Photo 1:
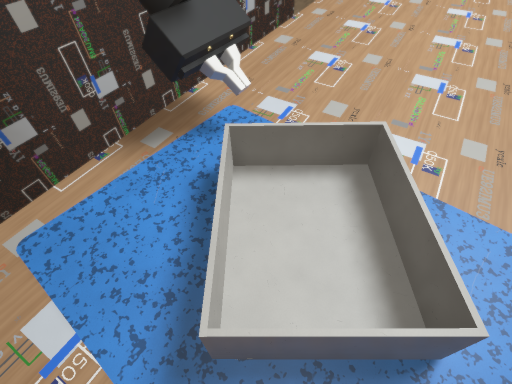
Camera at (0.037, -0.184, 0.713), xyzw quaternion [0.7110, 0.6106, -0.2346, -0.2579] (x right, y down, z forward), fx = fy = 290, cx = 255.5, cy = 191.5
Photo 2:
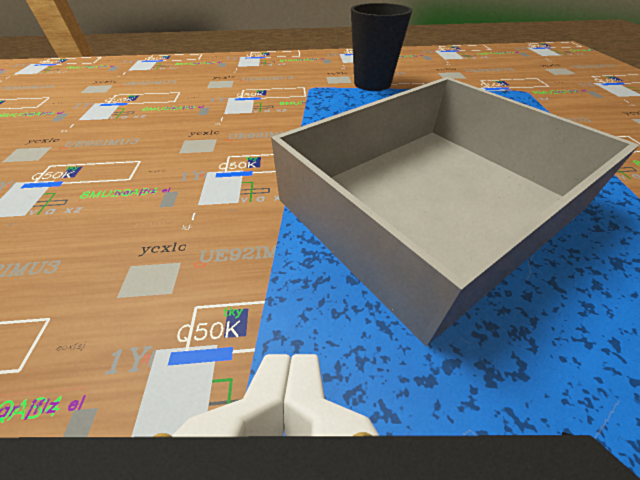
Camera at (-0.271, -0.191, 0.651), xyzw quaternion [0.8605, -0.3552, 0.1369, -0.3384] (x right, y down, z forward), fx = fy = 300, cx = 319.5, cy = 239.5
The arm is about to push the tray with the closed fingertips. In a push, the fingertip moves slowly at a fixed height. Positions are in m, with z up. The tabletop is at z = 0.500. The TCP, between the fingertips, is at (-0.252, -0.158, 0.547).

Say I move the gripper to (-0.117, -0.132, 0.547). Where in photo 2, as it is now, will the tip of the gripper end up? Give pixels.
(434, 173)

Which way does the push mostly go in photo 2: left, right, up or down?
up

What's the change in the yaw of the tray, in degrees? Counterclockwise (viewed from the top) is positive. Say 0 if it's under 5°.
0

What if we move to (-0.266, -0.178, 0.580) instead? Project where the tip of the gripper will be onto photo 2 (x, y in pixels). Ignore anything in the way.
(292, 433)

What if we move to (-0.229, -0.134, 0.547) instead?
(294, 286)
